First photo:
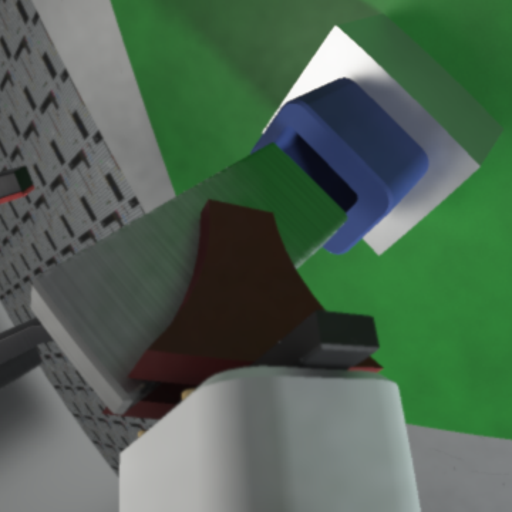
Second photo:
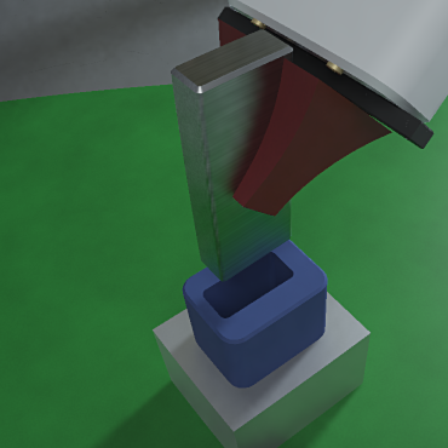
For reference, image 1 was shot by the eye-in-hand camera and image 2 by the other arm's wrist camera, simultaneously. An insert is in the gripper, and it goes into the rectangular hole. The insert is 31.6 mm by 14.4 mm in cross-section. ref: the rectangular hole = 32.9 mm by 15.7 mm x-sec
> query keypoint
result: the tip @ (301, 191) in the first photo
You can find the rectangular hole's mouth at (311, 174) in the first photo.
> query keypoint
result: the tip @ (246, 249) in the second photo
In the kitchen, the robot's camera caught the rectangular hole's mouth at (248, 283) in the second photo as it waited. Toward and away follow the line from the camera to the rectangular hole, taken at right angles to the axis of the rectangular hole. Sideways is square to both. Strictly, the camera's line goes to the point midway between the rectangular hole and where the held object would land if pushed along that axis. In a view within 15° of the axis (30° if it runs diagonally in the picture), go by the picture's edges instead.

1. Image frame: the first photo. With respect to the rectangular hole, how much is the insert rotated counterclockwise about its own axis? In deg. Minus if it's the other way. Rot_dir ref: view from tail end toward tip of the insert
2.1

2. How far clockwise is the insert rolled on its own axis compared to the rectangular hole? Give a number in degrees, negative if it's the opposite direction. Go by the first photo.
-2.1

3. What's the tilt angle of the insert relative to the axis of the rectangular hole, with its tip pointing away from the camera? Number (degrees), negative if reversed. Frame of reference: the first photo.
-2.2

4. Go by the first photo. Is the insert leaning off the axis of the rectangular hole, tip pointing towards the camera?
Yes

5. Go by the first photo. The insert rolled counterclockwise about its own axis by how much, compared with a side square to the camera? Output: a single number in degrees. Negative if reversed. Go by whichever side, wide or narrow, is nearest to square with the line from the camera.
12.2

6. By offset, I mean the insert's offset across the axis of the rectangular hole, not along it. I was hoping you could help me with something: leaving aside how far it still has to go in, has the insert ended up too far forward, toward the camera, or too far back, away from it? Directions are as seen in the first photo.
forward

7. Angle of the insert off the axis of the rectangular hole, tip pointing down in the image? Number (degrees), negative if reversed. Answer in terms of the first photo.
-0.1

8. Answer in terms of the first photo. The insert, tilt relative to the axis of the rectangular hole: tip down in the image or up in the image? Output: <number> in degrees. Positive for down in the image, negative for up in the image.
-0.1
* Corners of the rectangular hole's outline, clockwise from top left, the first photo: (287, 122), (360, 197), (333, 225), (265, 153)
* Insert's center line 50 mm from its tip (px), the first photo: (179, 278)
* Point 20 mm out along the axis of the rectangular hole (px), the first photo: (275, 199)
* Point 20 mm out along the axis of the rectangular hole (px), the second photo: (244, 248)
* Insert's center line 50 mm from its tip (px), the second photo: (238, 143)
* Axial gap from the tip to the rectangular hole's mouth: 14 mm
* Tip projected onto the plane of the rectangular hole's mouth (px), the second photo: (248, 273)
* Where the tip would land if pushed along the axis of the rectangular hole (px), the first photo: (324, 174)

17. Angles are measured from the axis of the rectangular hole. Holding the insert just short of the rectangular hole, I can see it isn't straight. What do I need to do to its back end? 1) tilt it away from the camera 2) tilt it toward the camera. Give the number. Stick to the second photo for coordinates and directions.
1

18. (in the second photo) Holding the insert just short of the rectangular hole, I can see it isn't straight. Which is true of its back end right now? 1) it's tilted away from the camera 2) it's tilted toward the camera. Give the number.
2

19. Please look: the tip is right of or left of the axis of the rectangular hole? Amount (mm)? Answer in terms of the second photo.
Right, 1 mm
